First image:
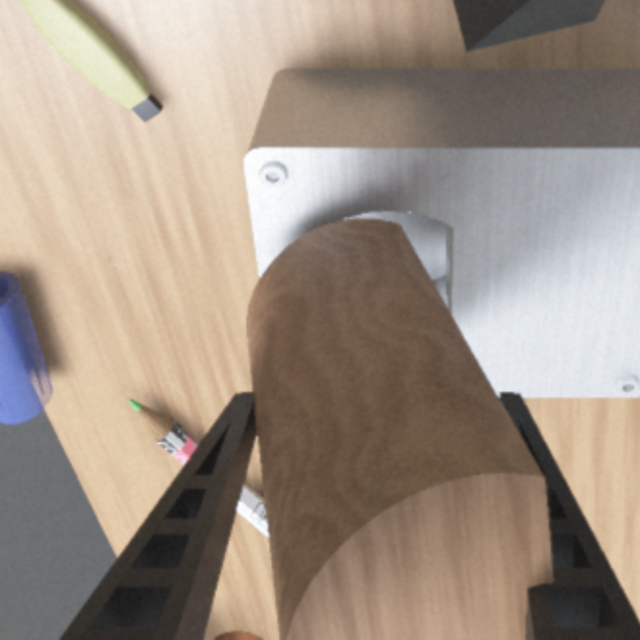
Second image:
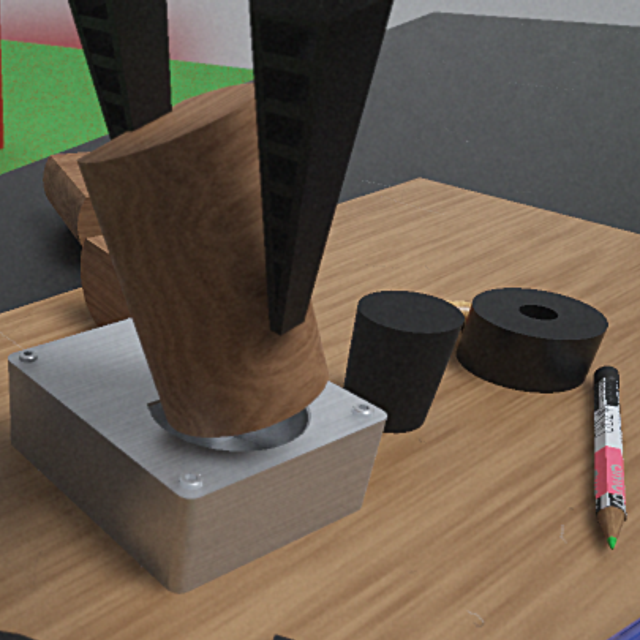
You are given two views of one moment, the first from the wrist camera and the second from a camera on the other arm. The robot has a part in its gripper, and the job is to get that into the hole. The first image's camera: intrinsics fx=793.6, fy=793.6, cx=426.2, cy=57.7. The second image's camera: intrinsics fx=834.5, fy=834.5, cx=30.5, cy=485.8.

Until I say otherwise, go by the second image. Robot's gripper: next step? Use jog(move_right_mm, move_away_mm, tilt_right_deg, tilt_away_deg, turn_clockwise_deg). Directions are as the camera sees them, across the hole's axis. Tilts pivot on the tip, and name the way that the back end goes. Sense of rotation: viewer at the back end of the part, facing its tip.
jog(-3.7, 6.6, 22, 0, 4)
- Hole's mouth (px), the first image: (391, 292)
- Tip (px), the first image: (353, 315)
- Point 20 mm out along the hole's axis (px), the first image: (387, 370)
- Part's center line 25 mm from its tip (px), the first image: (380, 393)
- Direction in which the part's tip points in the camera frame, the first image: [-0.27, -0.23, 0.93]
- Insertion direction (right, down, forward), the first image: [0.00, -0.48, 0.88]
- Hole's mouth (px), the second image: (227, 406)
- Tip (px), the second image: (244, 392)
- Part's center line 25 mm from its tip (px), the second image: (218, 304)
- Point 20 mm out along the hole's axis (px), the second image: (237, 339)
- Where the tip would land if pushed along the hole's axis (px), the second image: (240, 420)
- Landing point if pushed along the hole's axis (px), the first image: (356, 284)
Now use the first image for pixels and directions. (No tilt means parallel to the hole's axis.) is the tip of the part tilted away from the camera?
yes
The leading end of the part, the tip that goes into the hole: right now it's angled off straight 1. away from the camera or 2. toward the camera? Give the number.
1
